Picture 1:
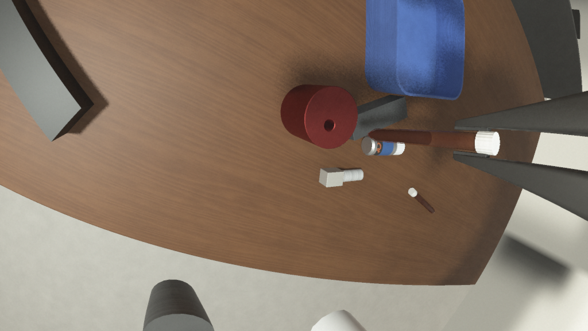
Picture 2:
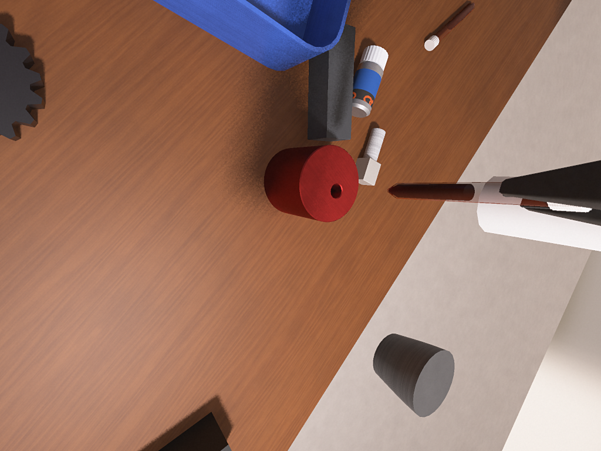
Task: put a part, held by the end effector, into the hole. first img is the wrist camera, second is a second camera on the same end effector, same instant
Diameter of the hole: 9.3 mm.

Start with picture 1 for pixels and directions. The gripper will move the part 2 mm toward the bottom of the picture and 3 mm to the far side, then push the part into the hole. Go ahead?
Not yet. That move goes the wrong way. Tilt the part's rear end 9.1° toward the bottom of the picture and 2.2° to the far side, pivoting on its tip. Move the part 2 mm toward the bottom of the picture and 3 mm to the near side. Then guide it straight in.
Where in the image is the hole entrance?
(329, 125)
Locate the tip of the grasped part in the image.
(368, 134)
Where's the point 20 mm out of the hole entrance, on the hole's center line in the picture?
(344, 129)
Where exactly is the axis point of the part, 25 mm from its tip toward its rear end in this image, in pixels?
(396, 136)
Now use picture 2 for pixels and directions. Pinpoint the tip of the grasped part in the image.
(388, 190)
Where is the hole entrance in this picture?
(336, 191)
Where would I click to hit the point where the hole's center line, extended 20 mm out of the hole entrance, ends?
(358, 193)
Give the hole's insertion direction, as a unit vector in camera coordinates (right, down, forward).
[-0.56, -0.16, 0.81]
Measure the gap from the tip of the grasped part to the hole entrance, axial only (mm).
42 mm
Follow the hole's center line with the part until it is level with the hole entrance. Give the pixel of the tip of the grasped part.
(336, 186)
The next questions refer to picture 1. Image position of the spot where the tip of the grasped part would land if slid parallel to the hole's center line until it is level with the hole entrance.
(332, 124)
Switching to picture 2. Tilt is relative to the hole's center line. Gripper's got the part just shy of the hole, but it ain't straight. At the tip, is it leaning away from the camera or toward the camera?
Away
